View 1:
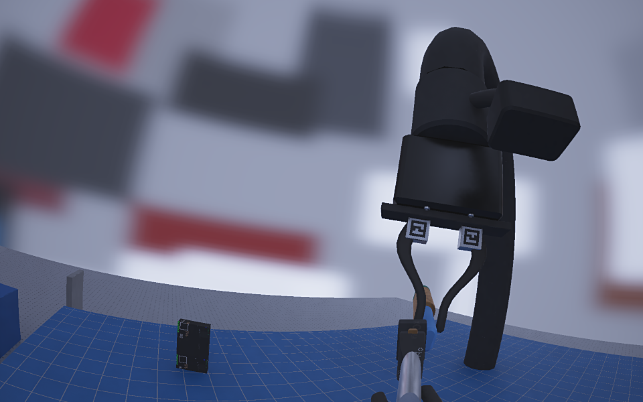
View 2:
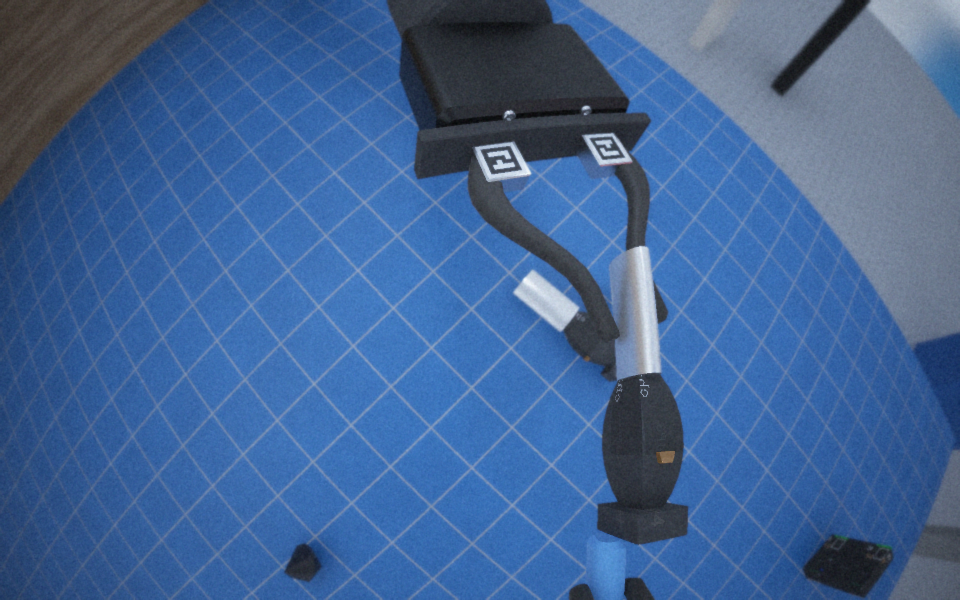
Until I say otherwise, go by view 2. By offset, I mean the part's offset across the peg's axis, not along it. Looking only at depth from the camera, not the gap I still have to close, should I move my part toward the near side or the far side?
Toward the near side.
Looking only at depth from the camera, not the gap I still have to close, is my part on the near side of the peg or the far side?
It's on the far side.
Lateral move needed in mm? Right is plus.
-10.4 mm
